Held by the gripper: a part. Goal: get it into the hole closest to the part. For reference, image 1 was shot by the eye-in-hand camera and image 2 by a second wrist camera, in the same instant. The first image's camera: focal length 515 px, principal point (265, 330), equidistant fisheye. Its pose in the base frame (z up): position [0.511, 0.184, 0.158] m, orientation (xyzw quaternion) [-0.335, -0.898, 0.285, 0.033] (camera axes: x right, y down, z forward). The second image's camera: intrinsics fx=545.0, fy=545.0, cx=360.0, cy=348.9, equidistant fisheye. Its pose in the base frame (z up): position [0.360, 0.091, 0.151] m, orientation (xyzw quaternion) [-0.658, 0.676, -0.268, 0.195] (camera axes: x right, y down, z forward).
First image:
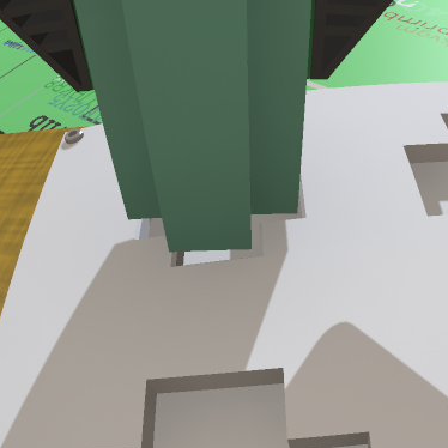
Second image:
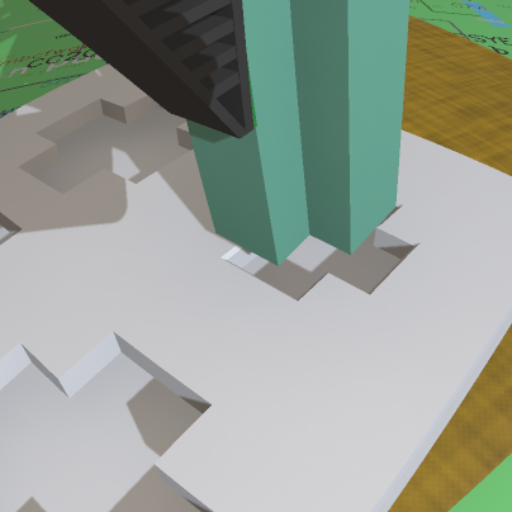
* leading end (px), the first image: (213, 189)
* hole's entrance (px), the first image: (218, 198)
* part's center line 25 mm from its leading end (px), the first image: (205, 107)
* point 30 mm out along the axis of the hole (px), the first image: (193, 106)
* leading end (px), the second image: (302, 196)
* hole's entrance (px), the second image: (317, 227)
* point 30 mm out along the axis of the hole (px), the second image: (323, 120)
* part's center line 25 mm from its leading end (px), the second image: (294, 110)
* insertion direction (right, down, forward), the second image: [-0.09, 0.62, 0.78]
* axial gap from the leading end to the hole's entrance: 7.6 mm
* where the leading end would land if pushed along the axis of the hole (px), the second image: (301, 220)
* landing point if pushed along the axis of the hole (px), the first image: (218, 210)
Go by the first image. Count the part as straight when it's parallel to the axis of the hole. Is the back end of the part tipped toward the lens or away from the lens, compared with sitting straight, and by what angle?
Toward the lens, 2°
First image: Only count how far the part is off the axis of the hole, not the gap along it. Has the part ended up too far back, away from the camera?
No
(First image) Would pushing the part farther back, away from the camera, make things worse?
No
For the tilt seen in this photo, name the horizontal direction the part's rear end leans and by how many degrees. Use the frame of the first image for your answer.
Right, 8°
